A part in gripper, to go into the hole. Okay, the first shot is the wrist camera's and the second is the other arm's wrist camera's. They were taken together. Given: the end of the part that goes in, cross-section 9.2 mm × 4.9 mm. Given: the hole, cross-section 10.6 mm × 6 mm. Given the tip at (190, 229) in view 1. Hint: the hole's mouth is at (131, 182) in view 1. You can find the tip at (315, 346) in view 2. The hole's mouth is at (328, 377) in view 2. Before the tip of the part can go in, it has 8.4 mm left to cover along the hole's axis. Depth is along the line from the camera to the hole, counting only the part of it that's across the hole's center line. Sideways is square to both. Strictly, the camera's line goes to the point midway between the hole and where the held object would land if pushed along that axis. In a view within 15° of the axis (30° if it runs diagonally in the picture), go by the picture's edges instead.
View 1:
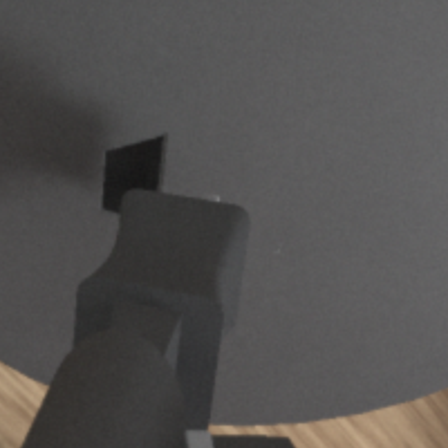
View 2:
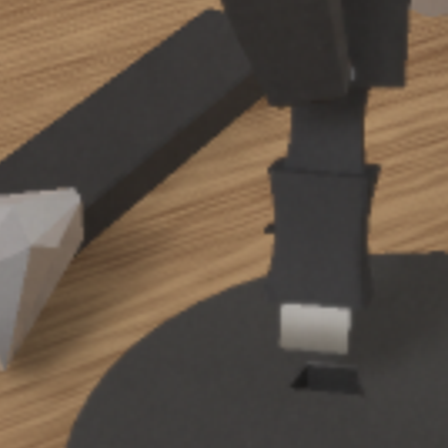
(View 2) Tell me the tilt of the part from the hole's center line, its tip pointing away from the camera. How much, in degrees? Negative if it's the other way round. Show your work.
If it were straight, the part would be seen about 54° from end-on
It's seen about 75° from end-on
Its back end leans 75 - 54 = 21° away from the camera, so its tip points toward the camera
Answer: -21
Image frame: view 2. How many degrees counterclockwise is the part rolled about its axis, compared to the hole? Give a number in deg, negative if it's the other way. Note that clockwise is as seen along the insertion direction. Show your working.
Across its tip, its midline runs from (283, 343) to (348, 350)
Matched to the hole, that would run from (283, 343) to (348, 350)
So it's rolled about 0°
Answer: 0
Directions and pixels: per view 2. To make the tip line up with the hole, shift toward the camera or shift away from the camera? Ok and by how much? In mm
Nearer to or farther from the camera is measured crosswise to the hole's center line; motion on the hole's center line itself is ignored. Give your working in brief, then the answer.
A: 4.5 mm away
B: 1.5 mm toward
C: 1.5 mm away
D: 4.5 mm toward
View 2: tip at (315, 346), hole at (328, 377)
View 1: tip at (190, 229), hole at (131, 182)
Let g be the gap along the axis, d the offset away from view 2's camera, and s the offset to the right in view 2
s ≈ -1.9 mm
In view 2 it looks 4.1 mm out along the axis: 0.8 g + 0.59 d = 4.1
In view 1 it looks 3.9 mm across the axis (right is positive): -0.97 d + 0.25 s = 3.9
Solving: g = 8.5 mm, d = -4.5 mm
Answer: A
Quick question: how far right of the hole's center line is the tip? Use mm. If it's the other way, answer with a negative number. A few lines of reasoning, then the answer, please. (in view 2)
Tip at (315, 346), hole at (328, 377)
Gap along the axis ≈ 8.4 mm
Pushed straight in, it lands at (315, 396)
Its miss has a component of 13.5 px left
Scale that way ≈ 7.21 px/mm
Offset = 13.5 / 7.21 = 1.9 mm
Answer: -1.9
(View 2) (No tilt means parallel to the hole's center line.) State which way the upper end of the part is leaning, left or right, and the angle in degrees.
Right, 2 degrees
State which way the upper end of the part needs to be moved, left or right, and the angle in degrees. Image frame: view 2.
Left, 2 degrees
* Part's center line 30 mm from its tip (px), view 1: (130, 393)
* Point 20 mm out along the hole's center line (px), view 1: (166, 276)
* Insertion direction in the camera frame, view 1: [0.00, -0.45, 0.89]
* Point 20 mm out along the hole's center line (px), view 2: (330, 257)
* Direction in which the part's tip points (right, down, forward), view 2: [-0.04, 0.99, 0.14]
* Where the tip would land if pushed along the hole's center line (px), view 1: (175, 192)
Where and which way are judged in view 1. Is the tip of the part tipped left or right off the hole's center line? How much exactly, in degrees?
Right, 19°
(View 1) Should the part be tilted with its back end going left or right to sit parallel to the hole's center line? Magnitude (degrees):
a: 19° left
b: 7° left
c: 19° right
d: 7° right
c
